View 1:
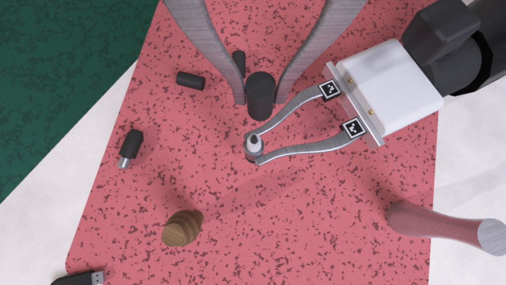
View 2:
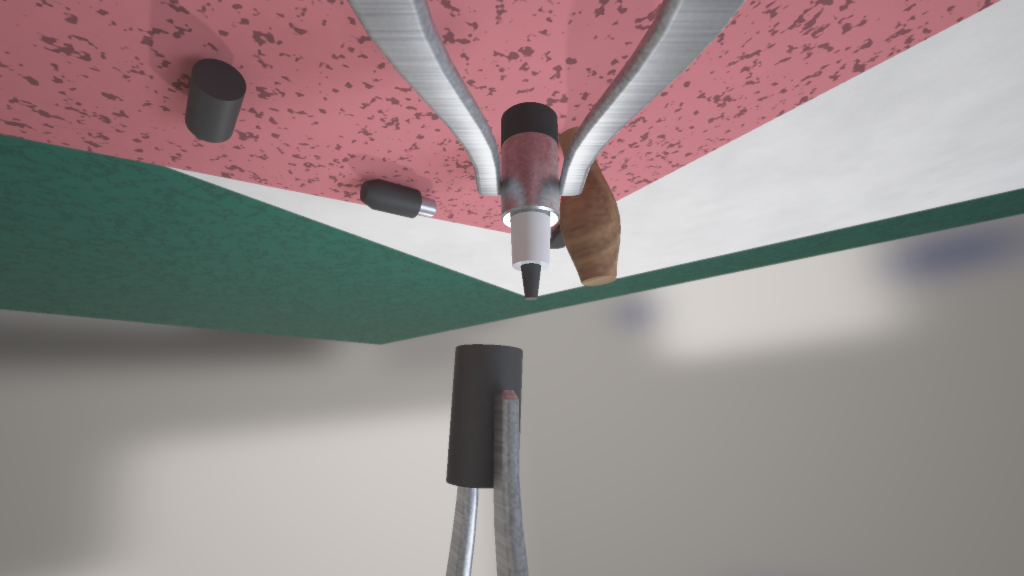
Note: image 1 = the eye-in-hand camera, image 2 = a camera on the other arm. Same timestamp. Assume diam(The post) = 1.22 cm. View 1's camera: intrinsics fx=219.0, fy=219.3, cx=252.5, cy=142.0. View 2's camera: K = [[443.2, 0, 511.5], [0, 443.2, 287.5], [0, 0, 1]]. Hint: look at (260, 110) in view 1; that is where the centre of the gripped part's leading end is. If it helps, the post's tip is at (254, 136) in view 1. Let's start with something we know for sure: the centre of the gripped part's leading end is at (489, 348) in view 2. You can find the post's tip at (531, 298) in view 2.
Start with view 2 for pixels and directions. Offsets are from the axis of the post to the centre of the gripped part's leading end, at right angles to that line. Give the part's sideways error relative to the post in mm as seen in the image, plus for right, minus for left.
-11 mm
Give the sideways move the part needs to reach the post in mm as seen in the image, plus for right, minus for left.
+11 mm
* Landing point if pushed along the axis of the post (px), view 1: (259, 118)
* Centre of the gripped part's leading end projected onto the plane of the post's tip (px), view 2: (490, 290)
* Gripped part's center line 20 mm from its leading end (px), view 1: (260, 95)
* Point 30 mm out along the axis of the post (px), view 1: (254, 121)
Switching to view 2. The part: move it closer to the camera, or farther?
Farther
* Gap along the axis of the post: 16 mm
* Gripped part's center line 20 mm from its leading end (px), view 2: (485, 430)
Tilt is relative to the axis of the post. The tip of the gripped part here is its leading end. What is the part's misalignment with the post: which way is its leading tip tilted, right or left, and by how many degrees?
Right, 2.3 degrees
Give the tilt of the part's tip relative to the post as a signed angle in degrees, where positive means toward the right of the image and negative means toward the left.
+2.3°
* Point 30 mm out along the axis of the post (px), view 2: (532, 406)
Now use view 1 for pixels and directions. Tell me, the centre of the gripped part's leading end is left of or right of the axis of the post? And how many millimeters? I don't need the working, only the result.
4 mm right
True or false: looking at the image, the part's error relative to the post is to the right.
True
